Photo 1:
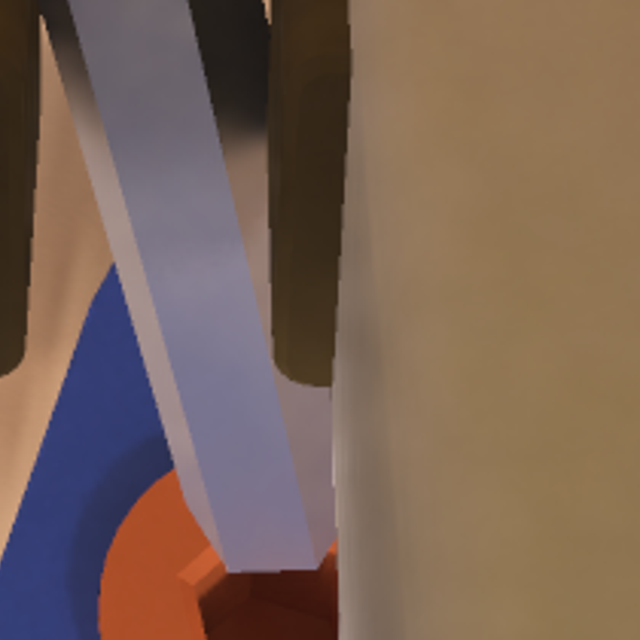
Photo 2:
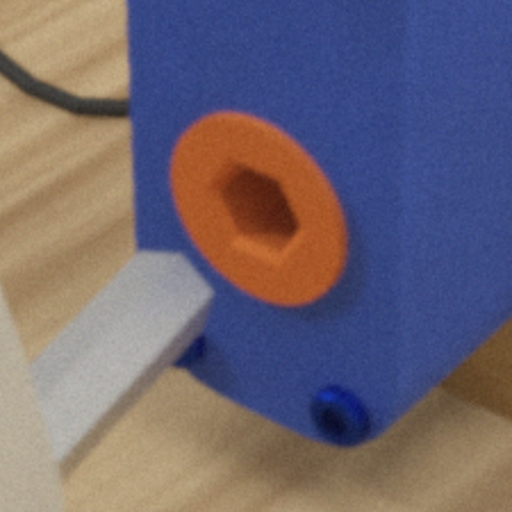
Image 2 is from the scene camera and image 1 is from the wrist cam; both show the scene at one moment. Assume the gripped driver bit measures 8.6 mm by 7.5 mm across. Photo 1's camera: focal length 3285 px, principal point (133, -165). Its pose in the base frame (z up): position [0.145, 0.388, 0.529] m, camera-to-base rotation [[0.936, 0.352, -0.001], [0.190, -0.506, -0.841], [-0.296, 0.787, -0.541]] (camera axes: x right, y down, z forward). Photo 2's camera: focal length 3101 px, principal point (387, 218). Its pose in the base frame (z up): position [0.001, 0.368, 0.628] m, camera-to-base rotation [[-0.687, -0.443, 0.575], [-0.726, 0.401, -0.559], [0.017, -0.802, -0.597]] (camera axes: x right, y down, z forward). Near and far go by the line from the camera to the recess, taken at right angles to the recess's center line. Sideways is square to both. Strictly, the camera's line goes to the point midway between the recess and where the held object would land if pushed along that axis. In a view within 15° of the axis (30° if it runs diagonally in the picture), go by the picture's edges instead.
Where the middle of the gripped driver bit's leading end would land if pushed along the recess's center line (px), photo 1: (264, 596)
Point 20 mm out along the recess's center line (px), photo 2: (109, 327)
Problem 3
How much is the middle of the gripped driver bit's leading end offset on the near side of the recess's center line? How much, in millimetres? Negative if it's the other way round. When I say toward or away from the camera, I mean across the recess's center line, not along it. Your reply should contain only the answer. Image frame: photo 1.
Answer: -0.4
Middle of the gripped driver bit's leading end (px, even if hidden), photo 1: (273, 504)
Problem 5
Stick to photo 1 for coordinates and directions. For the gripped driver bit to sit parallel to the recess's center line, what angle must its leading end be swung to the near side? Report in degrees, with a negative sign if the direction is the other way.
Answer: -1.1
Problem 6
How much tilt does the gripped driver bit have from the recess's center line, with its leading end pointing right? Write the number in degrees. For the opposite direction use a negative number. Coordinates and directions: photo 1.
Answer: 8.4
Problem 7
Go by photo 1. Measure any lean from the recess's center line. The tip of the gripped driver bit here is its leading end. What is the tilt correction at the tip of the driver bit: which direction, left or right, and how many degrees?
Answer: Left, 8.4°
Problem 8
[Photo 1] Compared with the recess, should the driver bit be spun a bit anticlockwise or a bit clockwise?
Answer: clockwise
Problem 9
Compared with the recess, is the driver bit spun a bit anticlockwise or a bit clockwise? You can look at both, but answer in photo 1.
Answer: anticlockwise
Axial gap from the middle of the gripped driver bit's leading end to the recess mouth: 12.2 mm
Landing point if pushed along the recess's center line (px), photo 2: (261, 218)
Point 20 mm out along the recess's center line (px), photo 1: (294, 447)
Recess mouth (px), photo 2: (254, 212)
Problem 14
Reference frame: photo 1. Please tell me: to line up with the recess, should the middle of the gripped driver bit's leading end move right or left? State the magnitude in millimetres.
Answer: 0.7 mm right
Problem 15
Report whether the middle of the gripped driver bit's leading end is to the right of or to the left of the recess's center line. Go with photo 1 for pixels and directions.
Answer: Left
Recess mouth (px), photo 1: (277, 605)
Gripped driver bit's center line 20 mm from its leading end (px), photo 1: (226, 312)
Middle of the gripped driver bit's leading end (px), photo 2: (174, 286)
